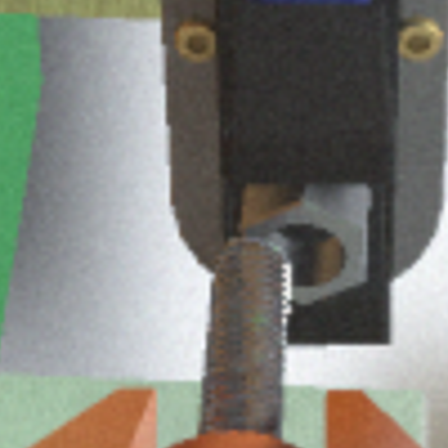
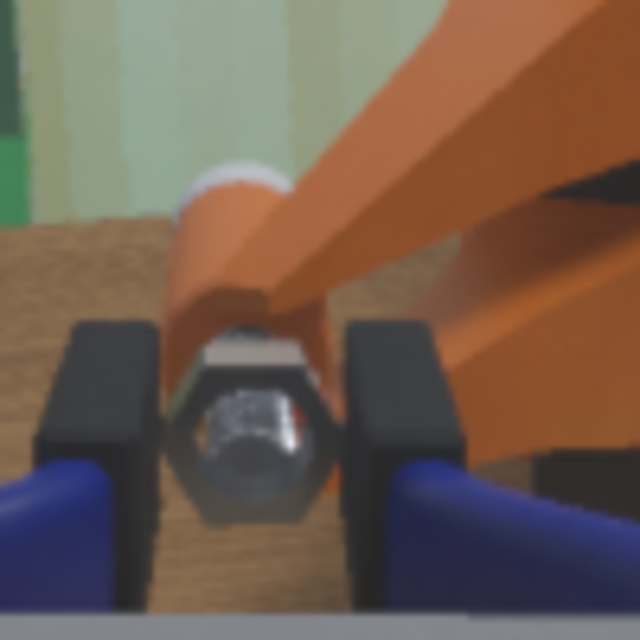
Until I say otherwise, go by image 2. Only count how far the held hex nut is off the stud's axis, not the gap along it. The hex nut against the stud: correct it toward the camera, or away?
away
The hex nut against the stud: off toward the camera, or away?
toward the camera
